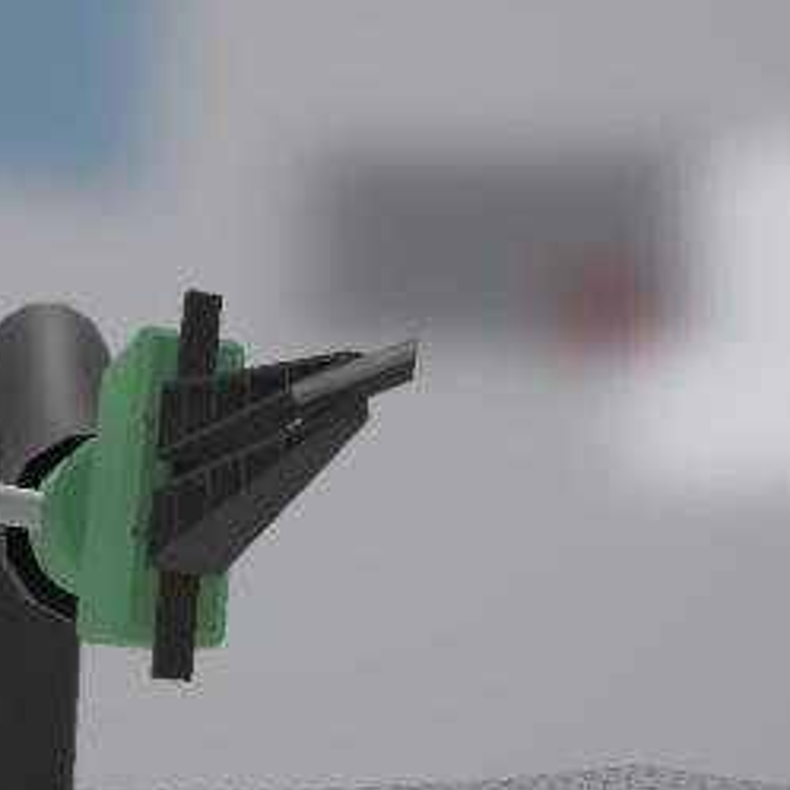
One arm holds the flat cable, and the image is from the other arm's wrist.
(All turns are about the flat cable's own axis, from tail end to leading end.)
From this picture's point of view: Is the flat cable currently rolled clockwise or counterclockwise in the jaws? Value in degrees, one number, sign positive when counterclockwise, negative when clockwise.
25

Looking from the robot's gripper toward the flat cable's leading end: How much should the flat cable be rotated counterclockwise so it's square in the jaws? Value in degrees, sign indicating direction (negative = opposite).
25
